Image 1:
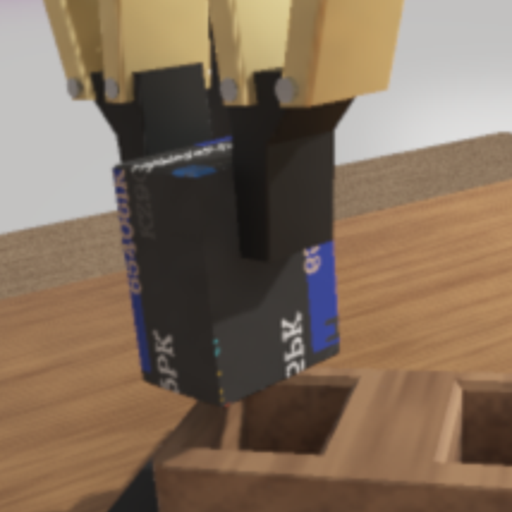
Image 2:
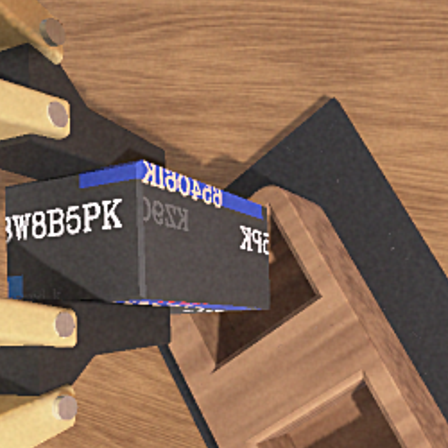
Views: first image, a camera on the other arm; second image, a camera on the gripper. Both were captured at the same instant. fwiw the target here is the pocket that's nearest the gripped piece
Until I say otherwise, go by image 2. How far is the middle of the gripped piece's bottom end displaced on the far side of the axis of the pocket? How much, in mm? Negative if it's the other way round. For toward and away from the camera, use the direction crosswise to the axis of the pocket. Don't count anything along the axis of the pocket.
4.3
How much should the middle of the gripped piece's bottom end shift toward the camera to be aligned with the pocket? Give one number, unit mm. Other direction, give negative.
4.3
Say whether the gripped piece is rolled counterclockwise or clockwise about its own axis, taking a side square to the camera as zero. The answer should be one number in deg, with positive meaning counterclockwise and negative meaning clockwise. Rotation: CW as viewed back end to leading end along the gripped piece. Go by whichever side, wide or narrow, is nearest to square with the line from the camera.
13
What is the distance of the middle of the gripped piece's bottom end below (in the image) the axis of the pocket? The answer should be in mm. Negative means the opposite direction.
-6.6
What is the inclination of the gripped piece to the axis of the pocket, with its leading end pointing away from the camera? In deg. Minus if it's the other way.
0
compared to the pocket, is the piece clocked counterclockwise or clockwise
clockwise
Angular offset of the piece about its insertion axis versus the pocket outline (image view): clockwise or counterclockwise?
clockwise
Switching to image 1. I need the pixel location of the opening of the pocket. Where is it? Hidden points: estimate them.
(276, 409)
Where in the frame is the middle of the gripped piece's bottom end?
(242, 369)
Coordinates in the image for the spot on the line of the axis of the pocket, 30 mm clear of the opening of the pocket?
(266, 291)
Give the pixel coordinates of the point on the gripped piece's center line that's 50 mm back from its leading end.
(221, 160)
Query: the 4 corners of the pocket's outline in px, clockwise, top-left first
(243, 375), (351, 379), (316, 451), (191, 444)
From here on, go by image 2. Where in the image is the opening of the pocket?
(238, 290)
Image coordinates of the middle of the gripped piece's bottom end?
(210, 264)
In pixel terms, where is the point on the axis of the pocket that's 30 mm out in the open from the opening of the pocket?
(176, 284)
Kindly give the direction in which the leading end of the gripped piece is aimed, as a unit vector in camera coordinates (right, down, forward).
[0.42, -0.01, 0.91]
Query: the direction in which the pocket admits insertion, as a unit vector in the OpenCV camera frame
[0.41, -0.02, 0.91]
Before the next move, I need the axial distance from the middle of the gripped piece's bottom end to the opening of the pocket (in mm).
9.9 mm
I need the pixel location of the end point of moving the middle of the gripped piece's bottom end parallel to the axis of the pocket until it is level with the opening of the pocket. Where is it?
(229, 267)
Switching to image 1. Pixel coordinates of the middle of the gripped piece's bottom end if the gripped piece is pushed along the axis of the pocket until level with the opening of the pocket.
(246, 406)
